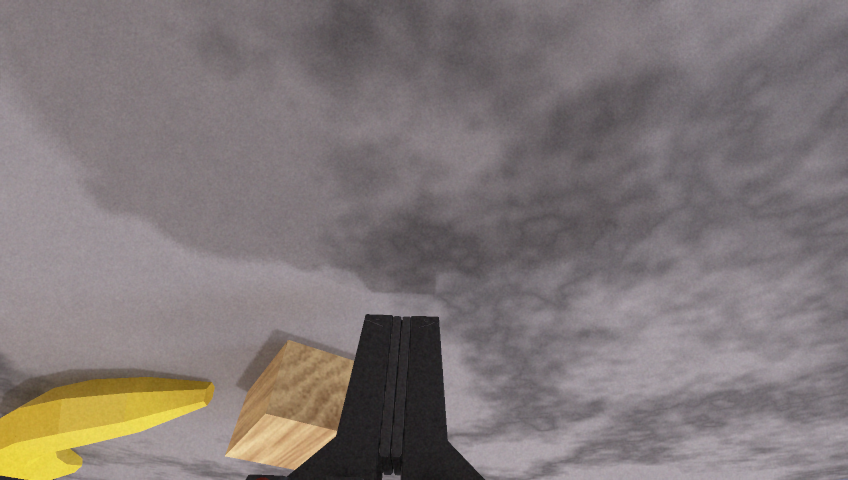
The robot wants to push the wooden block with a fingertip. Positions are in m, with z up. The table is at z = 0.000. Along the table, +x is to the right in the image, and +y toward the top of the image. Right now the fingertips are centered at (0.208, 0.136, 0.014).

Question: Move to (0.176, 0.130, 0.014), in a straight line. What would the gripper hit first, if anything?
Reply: Nothing
